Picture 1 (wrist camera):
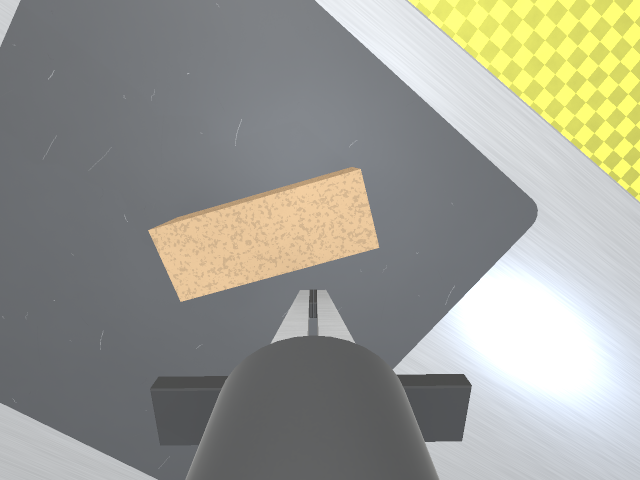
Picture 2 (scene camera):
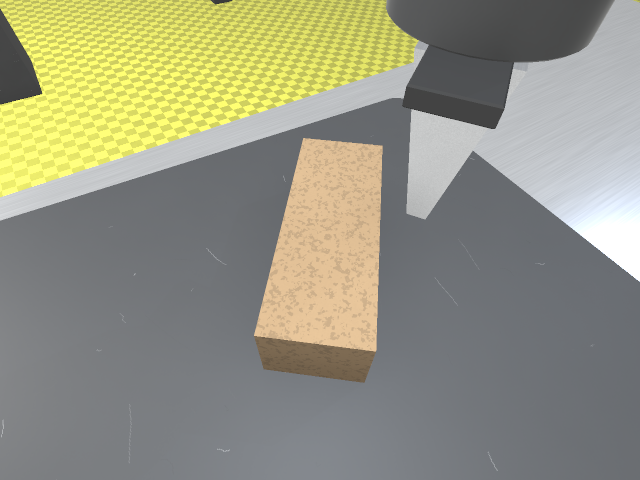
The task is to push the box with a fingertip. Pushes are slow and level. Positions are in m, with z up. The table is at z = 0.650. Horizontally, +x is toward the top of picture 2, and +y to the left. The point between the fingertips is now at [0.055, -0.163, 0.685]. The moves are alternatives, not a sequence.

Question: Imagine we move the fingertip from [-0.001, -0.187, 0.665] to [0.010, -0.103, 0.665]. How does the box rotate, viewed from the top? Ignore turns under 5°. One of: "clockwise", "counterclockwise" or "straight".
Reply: clockwise

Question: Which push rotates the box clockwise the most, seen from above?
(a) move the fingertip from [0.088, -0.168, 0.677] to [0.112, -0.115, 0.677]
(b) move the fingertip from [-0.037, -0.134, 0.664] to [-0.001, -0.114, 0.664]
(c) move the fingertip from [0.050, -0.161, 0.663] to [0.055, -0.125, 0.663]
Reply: (b)

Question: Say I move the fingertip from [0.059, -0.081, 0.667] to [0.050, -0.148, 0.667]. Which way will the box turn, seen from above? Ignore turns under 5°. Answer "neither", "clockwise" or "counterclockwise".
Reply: clockwise

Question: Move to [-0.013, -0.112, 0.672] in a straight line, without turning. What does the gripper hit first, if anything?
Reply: The box

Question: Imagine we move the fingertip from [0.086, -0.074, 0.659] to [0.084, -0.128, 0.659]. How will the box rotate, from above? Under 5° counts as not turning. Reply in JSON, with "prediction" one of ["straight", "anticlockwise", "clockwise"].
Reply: {"prediction": "clockwise"}

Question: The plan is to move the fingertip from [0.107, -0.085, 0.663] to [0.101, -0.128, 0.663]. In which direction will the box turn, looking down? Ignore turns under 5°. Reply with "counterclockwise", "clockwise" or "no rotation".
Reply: clockwise

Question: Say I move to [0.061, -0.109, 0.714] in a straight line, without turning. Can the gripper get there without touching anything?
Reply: Yes

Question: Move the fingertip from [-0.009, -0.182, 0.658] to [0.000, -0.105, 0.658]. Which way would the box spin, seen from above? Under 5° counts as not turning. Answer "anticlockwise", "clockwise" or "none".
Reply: clockwise

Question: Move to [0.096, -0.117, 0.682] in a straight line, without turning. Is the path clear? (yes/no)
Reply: no
